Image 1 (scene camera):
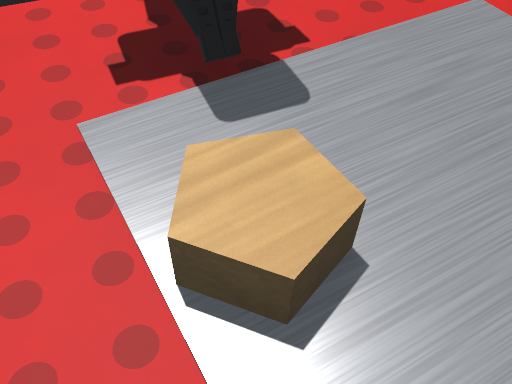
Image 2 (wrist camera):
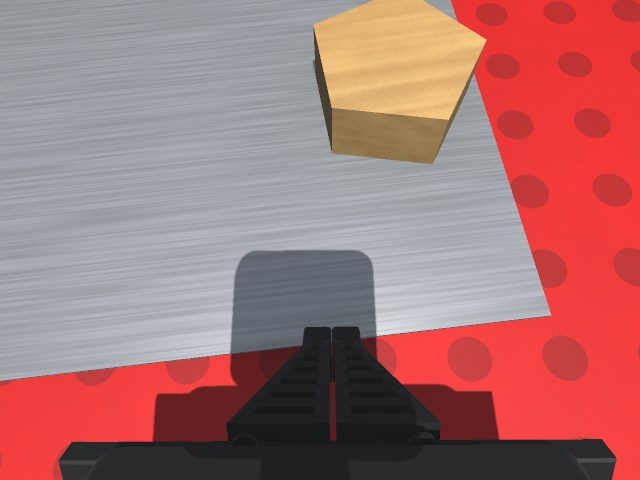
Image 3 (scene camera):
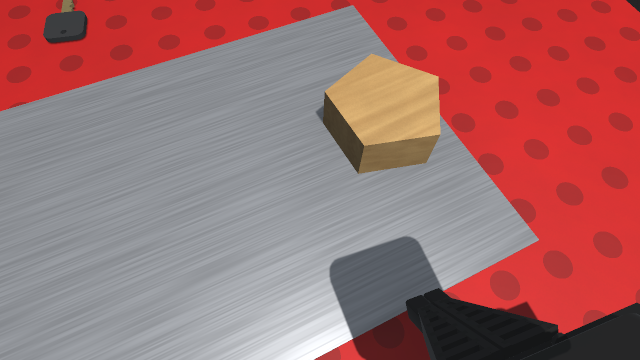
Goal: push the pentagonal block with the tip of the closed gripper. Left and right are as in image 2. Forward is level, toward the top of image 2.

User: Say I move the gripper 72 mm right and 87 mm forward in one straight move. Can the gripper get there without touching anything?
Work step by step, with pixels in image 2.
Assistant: Path of the gripper's tip: (331, 340) to (510, 118)
Height above the table: 11 mm to 11 mm
Nothing is in the way.
Answer: Yes.
